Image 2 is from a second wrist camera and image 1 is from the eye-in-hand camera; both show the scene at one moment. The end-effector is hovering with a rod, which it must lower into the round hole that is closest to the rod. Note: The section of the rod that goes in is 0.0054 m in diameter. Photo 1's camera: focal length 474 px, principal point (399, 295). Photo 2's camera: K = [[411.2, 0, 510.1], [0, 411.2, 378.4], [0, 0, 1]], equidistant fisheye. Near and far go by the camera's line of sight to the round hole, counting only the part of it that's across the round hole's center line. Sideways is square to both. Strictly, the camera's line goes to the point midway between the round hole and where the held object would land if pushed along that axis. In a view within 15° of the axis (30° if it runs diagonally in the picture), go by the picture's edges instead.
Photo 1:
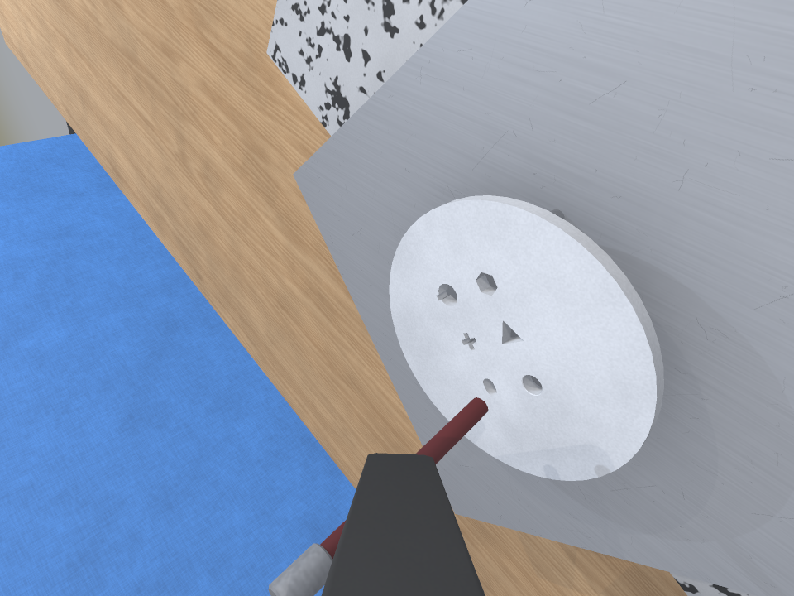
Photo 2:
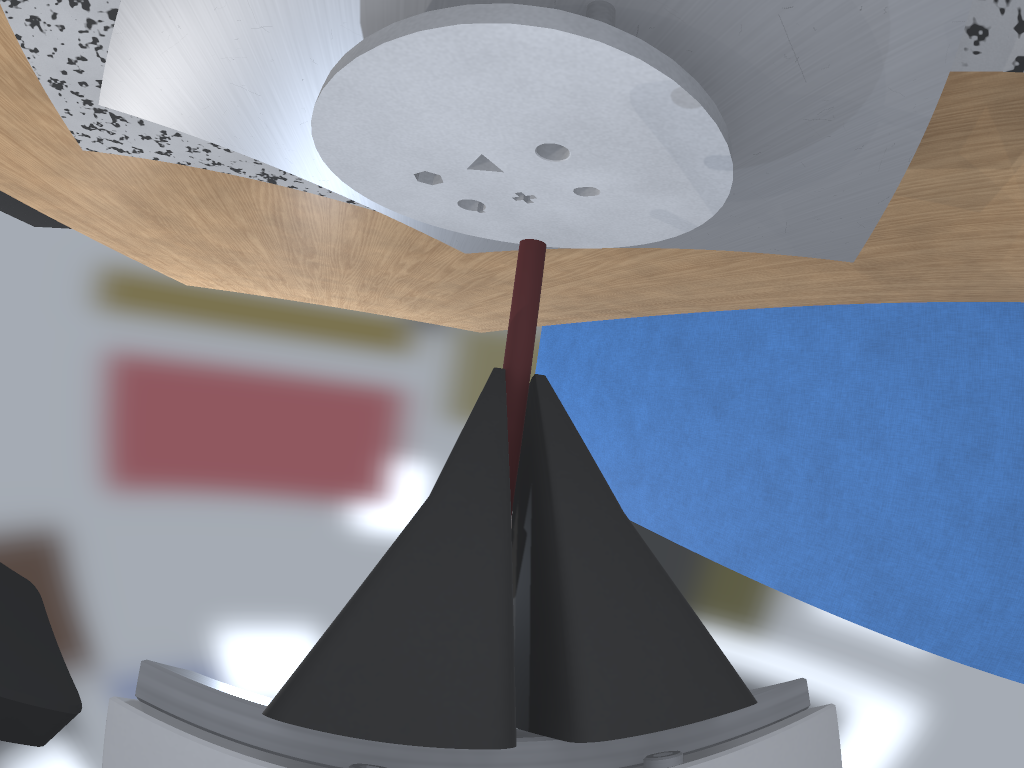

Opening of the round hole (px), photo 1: (531, 385)
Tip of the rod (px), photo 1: (480, 405)
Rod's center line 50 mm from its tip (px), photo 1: (352, 530)
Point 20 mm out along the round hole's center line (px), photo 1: (493, 421)
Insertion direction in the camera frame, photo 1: [0.70, -0.39, 0.60]
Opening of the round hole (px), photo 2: (552, 152)
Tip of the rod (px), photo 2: (533, 244)
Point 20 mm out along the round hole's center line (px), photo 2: (540, 242)
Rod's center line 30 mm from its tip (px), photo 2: (513, 394)
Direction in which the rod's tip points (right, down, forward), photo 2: [0.13, -0.99, 0.04]
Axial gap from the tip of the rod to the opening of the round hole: 19 mm
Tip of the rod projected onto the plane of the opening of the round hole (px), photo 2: (544, 165)
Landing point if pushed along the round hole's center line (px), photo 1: (516, 374)
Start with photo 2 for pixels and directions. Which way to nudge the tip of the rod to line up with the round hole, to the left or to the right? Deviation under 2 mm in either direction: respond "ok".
ok
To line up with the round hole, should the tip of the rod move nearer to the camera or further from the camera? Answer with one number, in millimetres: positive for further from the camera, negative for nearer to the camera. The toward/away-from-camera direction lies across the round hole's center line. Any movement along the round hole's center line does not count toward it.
-6
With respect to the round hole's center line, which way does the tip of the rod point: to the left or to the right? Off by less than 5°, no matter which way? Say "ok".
ok
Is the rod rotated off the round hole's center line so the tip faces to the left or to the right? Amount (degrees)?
Left, 1°
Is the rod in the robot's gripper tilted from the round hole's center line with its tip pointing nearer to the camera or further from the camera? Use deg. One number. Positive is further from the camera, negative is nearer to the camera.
2
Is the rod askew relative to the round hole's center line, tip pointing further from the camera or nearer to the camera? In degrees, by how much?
Further, 2°
